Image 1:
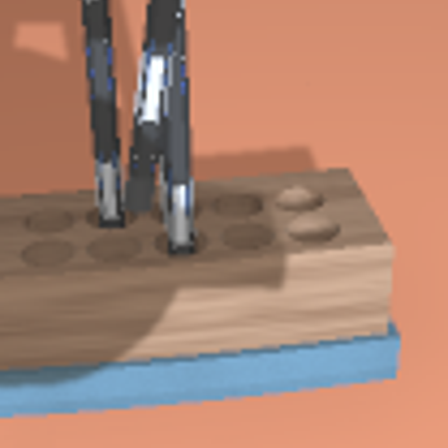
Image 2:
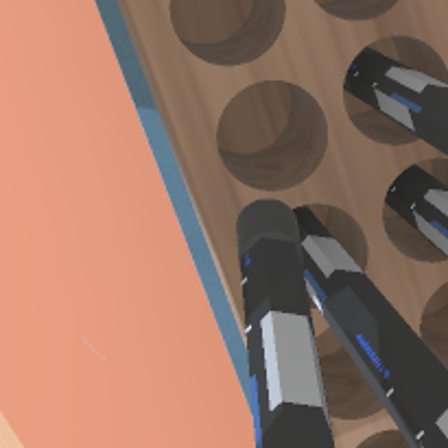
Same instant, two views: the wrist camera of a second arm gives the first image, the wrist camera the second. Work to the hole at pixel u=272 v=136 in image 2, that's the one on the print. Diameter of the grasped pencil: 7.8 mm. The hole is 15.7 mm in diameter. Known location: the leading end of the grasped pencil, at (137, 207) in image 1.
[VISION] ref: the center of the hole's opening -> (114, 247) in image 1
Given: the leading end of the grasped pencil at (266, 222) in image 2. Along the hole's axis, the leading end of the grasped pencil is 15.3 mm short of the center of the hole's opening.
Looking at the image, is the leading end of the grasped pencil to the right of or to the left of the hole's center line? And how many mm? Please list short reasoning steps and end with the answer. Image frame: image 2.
Leading end at (266, 222), hole at (272, 136)
Gap along the axis ≈ 15.3 mm
Pushed straight in, it lands at (248, 196)
Its miss has a component of 25.9 px to the left
Scale that way ≈ 7.14 px/mm
Offset = 25.9 / 7.14 = 3.6 mm
Final answer: left, 3.6 mm
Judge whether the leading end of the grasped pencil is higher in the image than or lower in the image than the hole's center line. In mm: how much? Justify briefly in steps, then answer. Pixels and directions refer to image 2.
Leading end at (266, 222), hole at (272, 136)
Gap along the axis ≈ 15.3 mm
Pushed straight in, it lands at (248, 196)
Its miss has a component of 59.1 px toward the bottom of the picture
Scale that way ≈ 7.02 px/mm
Offset = 59.1 / 7.02 = 8.4 mm
Final answer: lower, 8.4 mm
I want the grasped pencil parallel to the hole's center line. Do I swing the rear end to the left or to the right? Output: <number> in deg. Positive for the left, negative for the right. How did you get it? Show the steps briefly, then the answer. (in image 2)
Leading end at (266, 222)
30 mm back along its center line: (282, 341)
If it were straight, that would be at (312, 289)
The difference has a component of 30.0 px to the left
At about 9.22 px/mm, that's 30.0 / 9.22 = 3.3 mm
Its rear end leans asin(3.3 / 30) = 6° that way, so its leading end points to the right
Final answer: -6
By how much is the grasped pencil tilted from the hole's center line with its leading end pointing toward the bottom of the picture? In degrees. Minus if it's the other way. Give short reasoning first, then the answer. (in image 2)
Leading end at (266, 222)
30 mm back along its center line: (282, 341)
If it were straight, that would be at (312, 289)
The difference has a component of 52.1 px toward the bottom of the picture
At about 8.86 px/mm, that's 52.1 / 8.86 = 5.9 mm
Its rear end leans asin(5.9 / 30) = 11° that way, so its leading end points toward the top of the picture
Final answer: -11
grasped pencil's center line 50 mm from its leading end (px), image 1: (159, 41)
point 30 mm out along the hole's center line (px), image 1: (106, 150)
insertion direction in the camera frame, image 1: [0.05, 0.94, 0.35]
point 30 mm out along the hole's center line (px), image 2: (316, 181)
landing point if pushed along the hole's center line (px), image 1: (140, 256)
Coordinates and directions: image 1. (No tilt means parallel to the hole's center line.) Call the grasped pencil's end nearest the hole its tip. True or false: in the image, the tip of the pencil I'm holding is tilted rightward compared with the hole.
False
